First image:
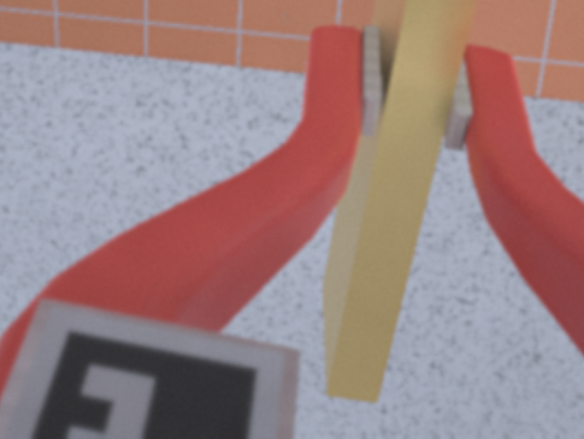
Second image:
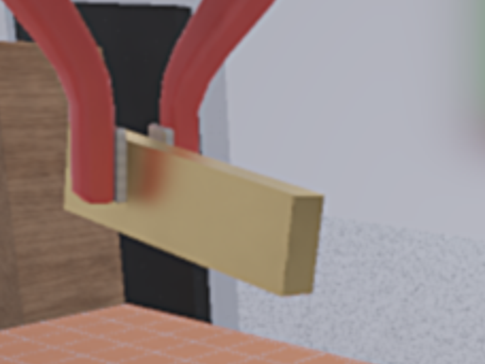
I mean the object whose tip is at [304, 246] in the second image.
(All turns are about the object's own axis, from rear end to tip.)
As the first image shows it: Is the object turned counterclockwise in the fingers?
Yes
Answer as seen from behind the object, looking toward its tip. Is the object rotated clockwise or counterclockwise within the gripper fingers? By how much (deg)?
Counterclockwise, 4°
